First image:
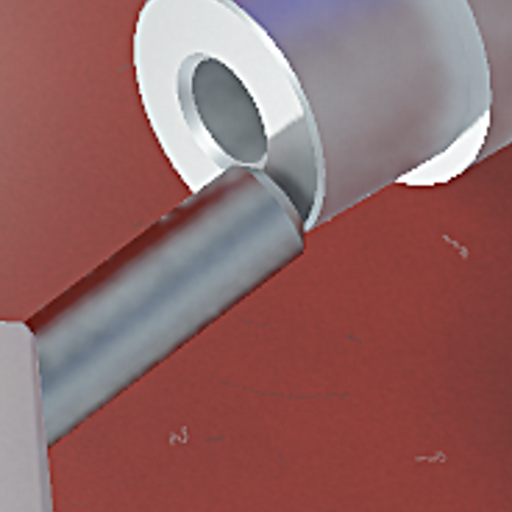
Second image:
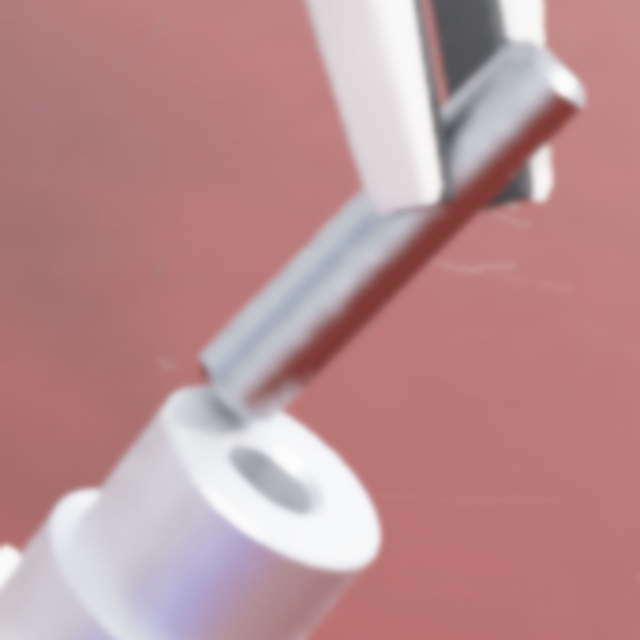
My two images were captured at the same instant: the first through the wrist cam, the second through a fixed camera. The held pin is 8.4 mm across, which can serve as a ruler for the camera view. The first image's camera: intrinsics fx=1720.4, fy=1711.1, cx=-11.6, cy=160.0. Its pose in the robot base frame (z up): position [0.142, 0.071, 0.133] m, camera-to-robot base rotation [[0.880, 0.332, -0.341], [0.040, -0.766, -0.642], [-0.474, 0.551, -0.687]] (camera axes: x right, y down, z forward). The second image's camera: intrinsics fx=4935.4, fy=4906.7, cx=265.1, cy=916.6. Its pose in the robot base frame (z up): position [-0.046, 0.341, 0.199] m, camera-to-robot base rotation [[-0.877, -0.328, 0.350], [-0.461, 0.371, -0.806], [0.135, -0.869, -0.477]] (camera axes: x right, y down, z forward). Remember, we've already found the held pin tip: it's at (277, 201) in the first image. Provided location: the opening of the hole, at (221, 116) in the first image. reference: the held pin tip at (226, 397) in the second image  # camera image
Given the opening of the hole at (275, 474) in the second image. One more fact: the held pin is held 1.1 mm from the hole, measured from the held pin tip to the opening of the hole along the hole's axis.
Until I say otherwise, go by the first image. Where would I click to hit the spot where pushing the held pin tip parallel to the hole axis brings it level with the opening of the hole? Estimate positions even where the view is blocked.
(289, 194)
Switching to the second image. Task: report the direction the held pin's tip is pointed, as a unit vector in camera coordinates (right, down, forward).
[-0.70, 0.68, 0.21]
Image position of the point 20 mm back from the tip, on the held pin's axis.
(391, 230)
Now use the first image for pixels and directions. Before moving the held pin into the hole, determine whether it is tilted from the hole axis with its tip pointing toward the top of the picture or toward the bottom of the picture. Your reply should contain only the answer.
up
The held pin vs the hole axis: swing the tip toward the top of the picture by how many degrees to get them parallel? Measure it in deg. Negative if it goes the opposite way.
-8.0
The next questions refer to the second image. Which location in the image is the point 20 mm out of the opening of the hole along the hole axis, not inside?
(410, 303)
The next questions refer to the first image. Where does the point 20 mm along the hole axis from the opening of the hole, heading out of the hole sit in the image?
(6, 230)
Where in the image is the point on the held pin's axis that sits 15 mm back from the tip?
(117, 323)
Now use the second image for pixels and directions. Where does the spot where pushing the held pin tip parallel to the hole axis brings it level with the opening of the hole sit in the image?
(219, 406)
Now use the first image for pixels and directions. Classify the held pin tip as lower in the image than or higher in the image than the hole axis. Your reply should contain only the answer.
lower
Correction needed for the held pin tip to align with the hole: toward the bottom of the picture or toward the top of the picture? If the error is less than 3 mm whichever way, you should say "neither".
up
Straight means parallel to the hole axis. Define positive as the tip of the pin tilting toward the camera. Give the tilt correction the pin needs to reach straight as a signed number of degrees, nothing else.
-16.5
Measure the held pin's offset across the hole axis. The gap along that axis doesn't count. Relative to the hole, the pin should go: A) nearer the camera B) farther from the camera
B
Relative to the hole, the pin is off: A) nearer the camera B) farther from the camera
A
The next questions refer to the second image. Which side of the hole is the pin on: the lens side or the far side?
the far side
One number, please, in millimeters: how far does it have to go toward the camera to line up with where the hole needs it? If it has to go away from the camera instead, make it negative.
+4 mm
